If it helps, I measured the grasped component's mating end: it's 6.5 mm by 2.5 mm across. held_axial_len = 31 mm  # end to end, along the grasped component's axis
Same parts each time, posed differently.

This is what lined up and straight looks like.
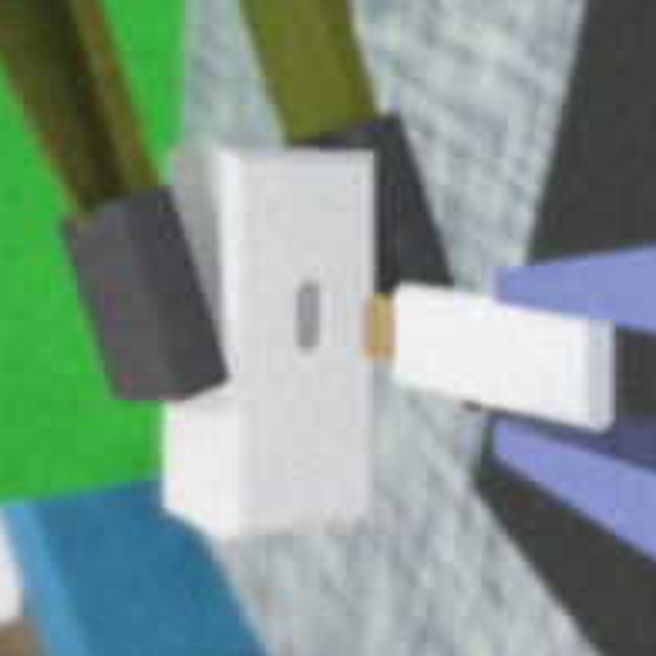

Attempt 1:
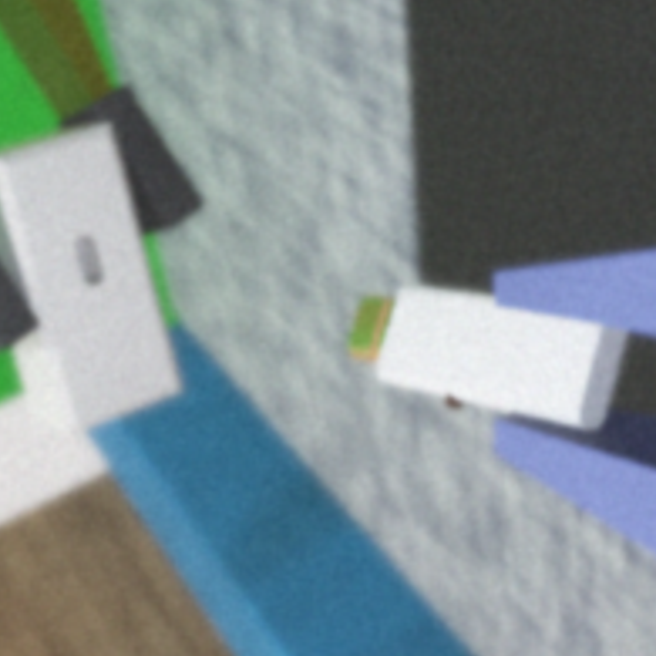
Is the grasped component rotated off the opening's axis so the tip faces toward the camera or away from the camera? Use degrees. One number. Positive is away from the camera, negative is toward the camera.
-3
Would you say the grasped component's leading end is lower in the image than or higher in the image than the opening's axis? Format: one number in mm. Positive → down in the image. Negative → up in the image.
2
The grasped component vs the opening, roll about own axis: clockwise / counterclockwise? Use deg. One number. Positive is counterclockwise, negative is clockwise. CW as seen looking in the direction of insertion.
-37
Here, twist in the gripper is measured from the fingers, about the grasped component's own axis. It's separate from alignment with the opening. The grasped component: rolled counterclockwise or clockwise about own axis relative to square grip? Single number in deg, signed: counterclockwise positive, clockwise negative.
-20
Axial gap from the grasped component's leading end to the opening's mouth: 64 mm

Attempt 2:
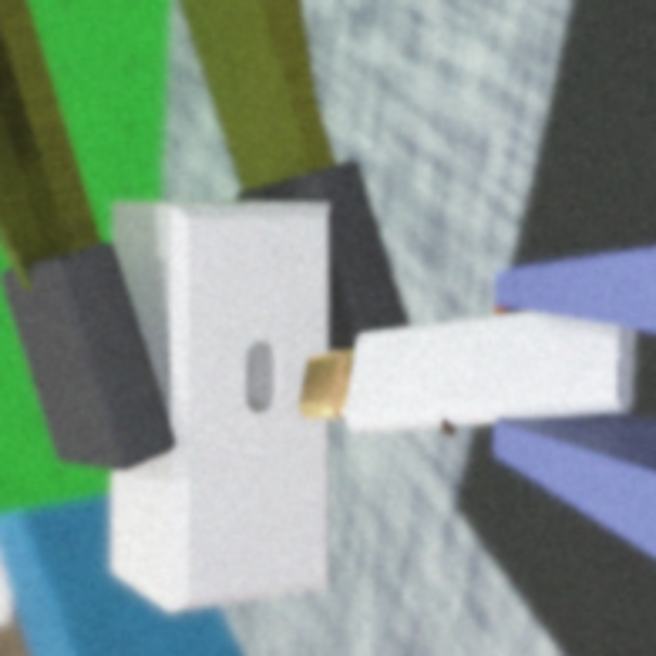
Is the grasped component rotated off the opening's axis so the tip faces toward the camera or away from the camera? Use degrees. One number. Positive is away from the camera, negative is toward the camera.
-18
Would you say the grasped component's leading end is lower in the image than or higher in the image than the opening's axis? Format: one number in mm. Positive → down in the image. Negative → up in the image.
0
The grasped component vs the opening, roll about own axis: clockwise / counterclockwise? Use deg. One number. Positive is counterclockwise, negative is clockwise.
-28
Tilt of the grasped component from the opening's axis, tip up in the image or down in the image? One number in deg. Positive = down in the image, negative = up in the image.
17
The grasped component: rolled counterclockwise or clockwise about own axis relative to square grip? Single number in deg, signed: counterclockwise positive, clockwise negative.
-30
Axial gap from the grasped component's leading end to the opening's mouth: 11 mm

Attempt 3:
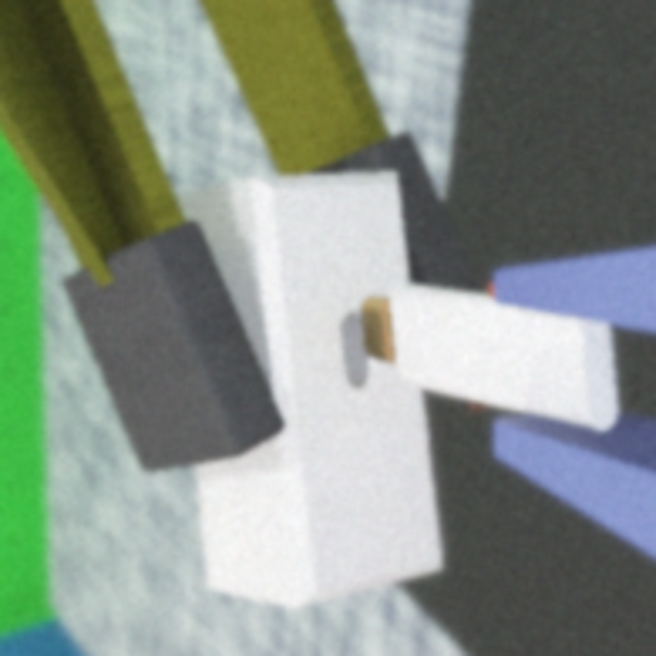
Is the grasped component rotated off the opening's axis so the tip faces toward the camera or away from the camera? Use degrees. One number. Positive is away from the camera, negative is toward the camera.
7
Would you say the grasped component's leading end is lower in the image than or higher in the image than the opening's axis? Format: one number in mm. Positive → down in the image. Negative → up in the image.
-2
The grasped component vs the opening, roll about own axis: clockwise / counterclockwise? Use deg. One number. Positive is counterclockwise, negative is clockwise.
4
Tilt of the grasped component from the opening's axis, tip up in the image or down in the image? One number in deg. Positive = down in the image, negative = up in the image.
-8
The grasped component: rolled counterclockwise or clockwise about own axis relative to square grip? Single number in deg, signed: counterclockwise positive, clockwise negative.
7
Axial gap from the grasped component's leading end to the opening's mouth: 1 mm
